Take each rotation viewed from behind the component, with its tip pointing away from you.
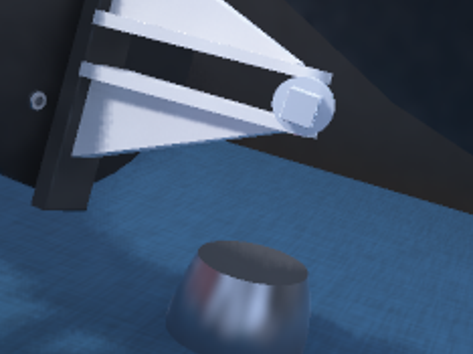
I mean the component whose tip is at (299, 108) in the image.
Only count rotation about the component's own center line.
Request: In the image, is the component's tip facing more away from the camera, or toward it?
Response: toward
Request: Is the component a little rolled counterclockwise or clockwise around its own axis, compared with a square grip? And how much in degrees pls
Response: 5 degrees counterclockwise
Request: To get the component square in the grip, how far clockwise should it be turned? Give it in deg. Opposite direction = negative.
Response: 5
